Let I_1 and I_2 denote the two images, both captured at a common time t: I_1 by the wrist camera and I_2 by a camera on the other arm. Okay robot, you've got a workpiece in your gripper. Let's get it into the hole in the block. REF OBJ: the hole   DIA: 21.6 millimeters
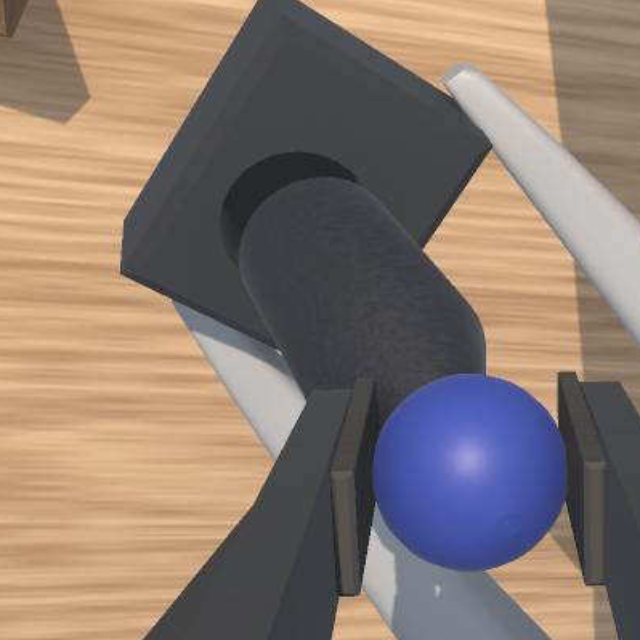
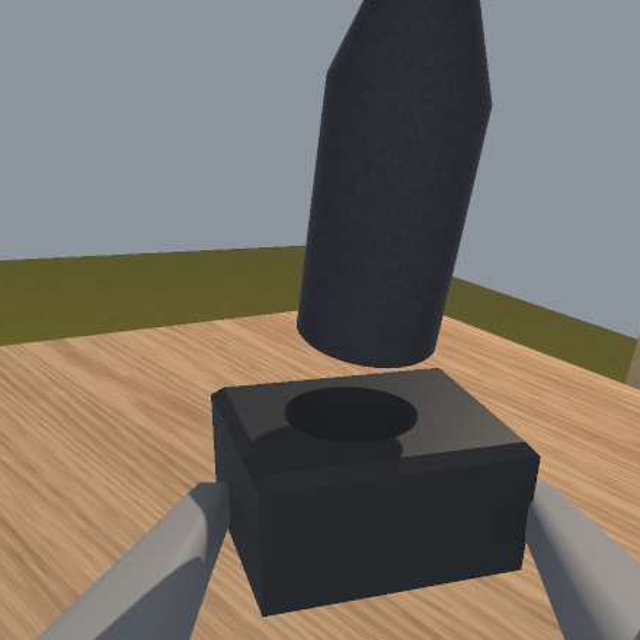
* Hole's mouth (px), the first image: (297, 224)
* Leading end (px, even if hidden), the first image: (317, 251)
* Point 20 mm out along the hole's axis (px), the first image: (311, 280)
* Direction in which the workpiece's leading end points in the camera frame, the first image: [-0.41, -0.43, 0.81]
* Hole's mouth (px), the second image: (351, 412)
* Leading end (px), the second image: (366, 336)
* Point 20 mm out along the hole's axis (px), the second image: (355, 287)
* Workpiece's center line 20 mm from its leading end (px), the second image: (389, 202)
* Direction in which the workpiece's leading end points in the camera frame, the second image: [-0.16, 0.79, 0.59]
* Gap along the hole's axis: 12.7 mm
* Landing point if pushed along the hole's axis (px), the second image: (362, 413)
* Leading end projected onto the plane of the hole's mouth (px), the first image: (308, 217)
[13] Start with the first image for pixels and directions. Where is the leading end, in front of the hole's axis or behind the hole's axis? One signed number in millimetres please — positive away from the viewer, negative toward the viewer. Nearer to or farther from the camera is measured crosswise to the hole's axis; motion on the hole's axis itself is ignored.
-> -0.7
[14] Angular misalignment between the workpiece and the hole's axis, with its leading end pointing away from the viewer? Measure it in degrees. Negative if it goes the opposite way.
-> -2
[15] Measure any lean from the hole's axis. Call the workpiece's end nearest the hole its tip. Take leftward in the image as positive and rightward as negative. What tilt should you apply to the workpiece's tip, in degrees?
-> -9°
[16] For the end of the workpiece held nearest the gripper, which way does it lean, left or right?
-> right
